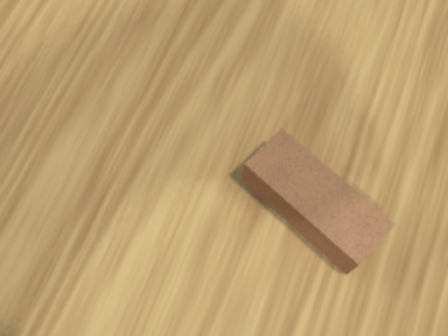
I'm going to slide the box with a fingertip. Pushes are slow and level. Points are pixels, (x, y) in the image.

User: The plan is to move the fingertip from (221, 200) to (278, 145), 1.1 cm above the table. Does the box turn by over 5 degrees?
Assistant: Yes.
